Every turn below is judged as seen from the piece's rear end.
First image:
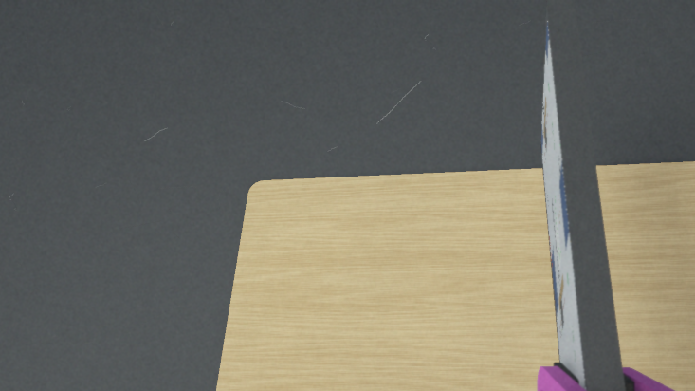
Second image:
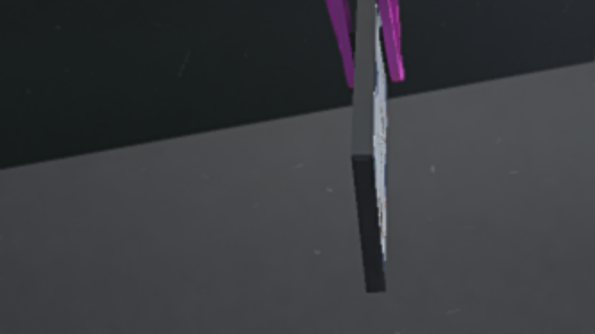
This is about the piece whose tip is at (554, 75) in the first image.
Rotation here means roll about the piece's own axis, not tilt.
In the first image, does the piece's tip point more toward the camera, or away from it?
away
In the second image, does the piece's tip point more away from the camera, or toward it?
toward
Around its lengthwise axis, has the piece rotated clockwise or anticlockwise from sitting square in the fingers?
anticlockwise
